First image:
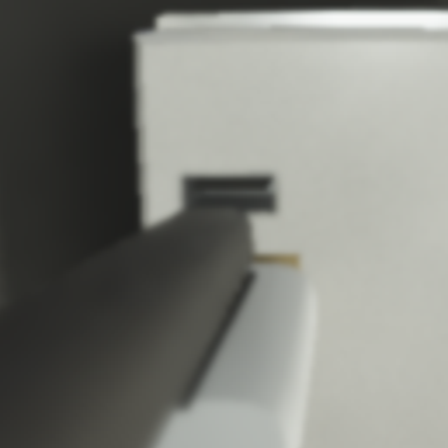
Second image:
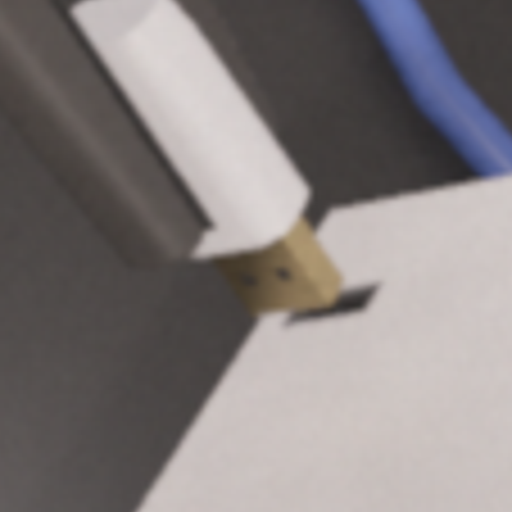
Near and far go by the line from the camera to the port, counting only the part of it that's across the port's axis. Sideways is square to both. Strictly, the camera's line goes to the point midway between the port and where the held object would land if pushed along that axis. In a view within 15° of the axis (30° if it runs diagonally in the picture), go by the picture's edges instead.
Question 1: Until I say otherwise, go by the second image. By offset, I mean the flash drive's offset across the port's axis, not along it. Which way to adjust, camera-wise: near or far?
Far.
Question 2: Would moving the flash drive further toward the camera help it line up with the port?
No
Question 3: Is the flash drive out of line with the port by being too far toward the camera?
Yes
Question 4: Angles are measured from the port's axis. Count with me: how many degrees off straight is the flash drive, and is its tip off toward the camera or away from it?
2 degrees, away from the camera.
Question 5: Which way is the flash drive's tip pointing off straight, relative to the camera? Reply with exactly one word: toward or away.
away
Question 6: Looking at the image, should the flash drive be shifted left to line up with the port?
No
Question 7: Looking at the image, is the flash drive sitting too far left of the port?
Yes
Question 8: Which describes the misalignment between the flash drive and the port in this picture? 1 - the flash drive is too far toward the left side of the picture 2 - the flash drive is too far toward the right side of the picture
1
